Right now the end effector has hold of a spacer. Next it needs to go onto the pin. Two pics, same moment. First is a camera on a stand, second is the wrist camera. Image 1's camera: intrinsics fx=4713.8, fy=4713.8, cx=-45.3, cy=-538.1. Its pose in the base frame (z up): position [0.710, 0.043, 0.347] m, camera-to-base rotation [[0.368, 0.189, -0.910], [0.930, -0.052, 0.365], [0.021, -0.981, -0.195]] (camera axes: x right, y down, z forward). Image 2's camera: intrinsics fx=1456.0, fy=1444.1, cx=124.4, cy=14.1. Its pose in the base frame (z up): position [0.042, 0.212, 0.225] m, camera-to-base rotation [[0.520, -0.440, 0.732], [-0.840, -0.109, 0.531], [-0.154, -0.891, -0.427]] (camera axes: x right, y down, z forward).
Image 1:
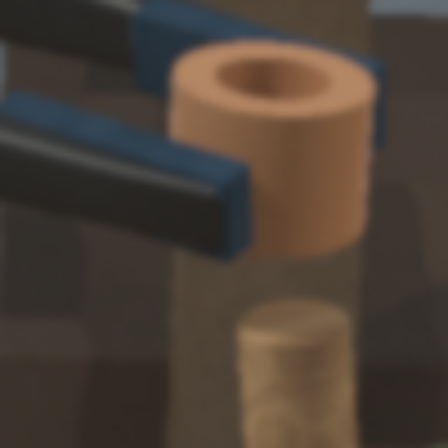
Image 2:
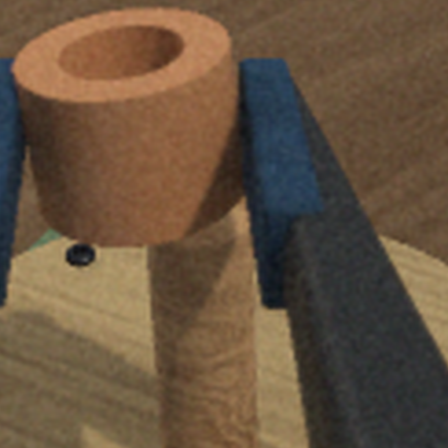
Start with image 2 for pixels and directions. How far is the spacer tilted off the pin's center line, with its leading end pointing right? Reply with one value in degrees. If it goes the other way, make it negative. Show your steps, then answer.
Leading end at (142, 192)
20 mm back along its center line: (121, 52)
If it were straight, that would be at (132, 58)
The difference has a component of 11.9 px left
At about 8.21 px/mm, that's 11.9 / 8.21 = 1.4 mm
Its rear end leans asin(1.4 / 20) = 4° that way, so its leading end points right
=> +4
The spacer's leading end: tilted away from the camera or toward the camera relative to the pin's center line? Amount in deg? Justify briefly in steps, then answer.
If it were straight, the spacer would be seen about 54° from end-on
It's seen about 60° from end-on
Its rear end leans 60 - 54 = 6° away from the camera, so its leading end points toward the camera
=> Toward, 6 deg
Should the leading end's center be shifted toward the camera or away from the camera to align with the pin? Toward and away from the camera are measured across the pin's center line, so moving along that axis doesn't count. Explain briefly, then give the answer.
Image 2: leading end at (142, 192), pin at (197, 215)
Image 1: leading end at (263, 219), pin at (293, 322)
Let g be the gap along the axis, d the offset away from image 2's camera, and s the offset to the right in image 2
s ≈ -7.1 mm
In image 2 it looks 3.2 mm out along the axis: 0.8 g + 0.6 d + 0.01 s = 3.2
In image 1 it looks 13.8 mm out along the axis: 0.91 g - 0.23 d - 0.34 s = 13.8
Solving: g = 10.4 mm, d = -8.4 mm
=> Away
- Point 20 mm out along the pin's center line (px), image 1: (284, 181)
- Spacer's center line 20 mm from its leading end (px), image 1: (273, 78)
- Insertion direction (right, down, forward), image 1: [0.08, 0.97, 0.23]
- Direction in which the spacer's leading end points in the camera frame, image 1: [-0.05, 0.97, 0.24]
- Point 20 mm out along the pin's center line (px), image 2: (191, 91)
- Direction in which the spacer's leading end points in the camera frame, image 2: [0.14, 0.91, 0.39]
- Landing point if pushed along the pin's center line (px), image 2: (147, 256)
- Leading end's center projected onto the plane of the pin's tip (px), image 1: (268, 291)
